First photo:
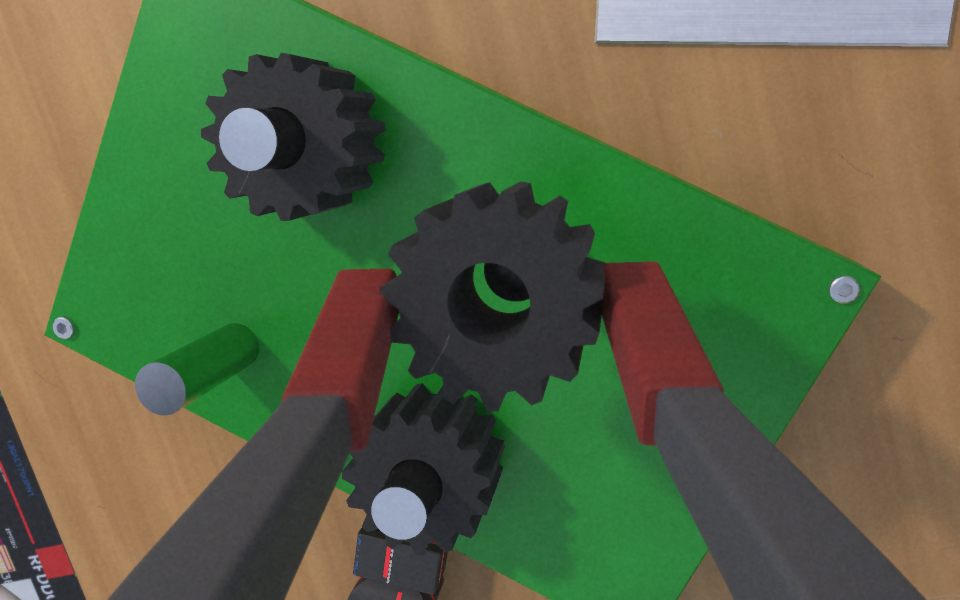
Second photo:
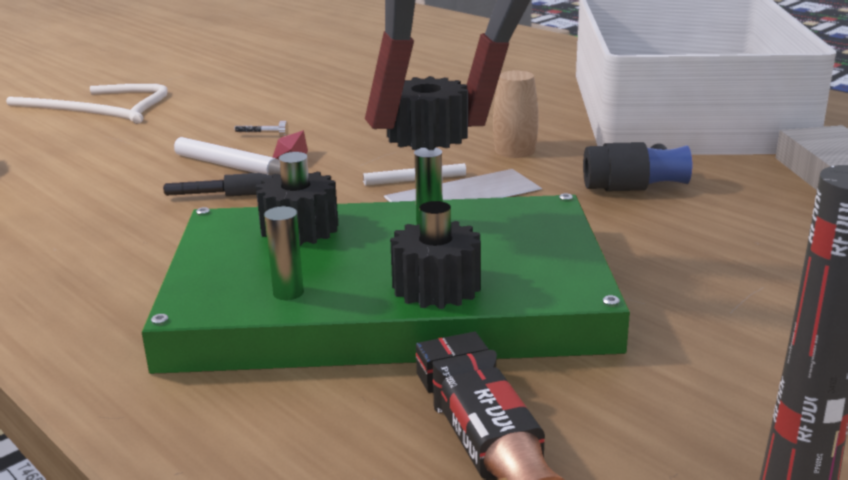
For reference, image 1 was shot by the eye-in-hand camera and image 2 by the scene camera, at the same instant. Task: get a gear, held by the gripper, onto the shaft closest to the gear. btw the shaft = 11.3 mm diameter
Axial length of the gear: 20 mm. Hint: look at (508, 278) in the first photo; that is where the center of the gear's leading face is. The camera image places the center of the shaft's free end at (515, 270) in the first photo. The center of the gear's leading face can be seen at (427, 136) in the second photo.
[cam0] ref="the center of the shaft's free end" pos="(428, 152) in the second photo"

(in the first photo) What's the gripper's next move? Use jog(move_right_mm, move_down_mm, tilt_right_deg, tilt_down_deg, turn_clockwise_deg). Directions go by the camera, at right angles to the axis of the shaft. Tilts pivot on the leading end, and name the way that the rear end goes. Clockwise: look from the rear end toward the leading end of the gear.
jog(0.1, 0.0, 0, 0, 0)
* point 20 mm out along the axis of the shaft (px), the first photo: (496, 294)
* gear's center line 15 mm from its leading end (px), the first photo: (493, 297)
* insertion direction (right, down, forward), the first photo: [0.18, -0.22, 0.96]
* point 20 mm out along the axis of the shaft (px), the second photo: (427, 104)
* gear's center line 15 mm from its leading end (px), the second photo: (426, 100)
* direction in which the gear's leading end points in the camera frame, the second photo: [0.03, 0.90, 0.44]
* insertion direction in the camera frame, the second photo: [0.03, 0.90, 0.44]
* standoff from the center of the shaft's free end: 6.9 mm
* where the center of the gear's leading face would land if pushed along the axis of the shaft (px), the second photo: (427, 152)
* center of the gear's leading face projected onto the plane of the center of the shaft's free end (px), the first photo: (514, 270)
